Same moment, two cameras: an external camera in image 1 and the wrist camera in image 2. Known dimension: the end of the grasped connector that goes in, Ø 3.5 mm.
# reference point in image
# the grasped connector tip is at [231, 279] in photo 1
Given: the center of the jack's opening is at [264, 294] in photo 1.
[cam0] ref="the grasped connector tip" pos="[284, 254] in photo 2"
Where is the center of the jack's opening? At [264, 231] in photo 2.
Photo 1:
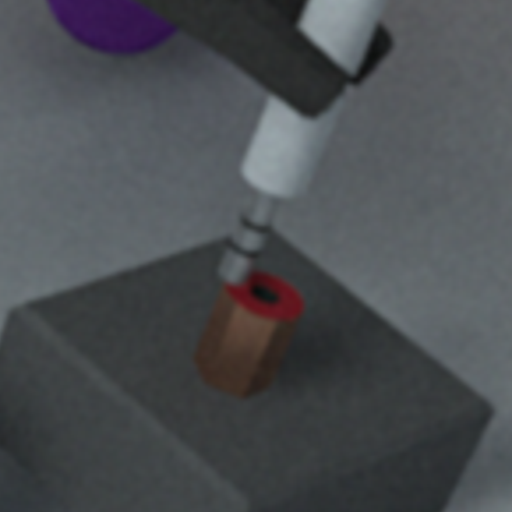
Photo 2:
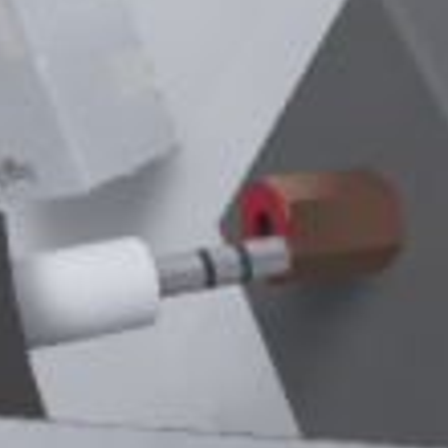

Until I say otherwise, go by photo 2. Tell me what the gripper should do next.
Tilt the grasped connector's rear end 3° toward the top of the picture, pivoting on its leading end. Shift the grasped connector 2.2 mm toward the top of the picture and 3.6 mm further from the camera. Then slide it straight in.
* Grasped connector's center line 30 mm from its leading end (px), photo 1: [323, 57]
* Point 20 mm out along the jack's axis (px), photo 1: [324, 154]
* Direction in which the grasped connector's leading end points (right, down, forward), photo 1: [-0.26, 0.79, 0.56]
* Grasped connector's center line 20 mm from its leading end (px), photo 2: [76, 293]
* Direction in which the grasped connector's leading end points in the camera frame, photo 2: [0.95, -0.11, 0.29]
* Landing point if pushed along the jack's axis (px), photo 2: [287, 253]
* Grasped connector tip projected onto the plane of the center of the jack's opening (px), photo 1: [231, 280]
